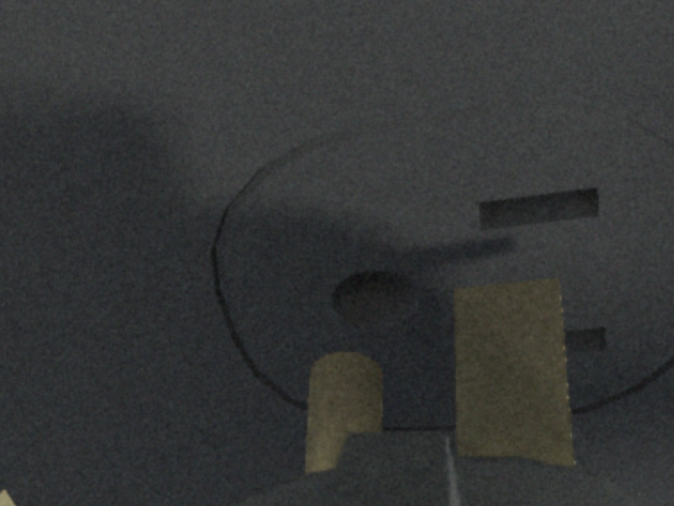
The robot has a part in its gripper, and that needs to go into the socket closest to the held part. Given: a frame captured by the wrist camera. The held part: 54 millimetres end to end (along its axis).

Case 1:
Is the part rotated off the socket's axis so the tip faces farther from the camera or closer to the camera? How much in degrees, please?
1 degree closer

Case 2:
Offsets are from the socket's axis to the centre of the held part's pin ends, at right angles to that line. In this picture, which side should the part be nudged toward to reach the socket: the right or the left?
It should be nudged toward the right.

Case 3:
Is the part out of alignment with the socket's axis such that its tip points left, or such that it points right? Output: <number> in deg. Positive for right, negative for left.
1

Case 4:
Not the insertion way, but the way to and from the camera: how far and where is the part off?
2 mm too far from the camera

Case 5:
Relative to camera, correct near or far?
Near
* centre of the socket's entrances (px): [465, 290]
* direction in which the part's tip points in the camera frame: [0.03, -0.84, 0.55]
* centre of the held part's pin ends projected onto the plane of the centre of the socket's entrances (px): [434, 317]
